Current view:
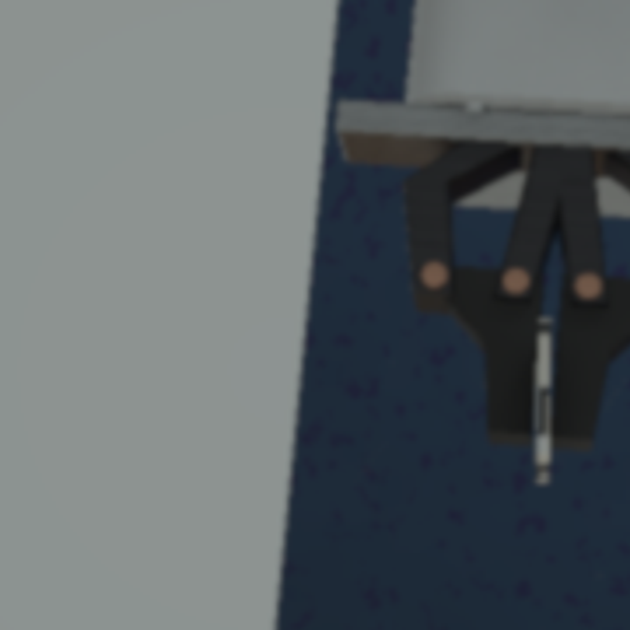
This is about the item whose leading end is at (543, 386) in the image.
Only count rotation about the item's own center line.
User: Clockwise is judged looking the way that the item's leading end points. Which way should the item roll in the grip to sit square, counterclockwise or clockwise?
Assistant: Counterclockwise
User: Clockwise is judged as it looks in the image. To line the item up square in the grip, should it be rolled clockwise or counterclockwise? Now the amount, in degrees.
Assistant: Clockwise, 4°
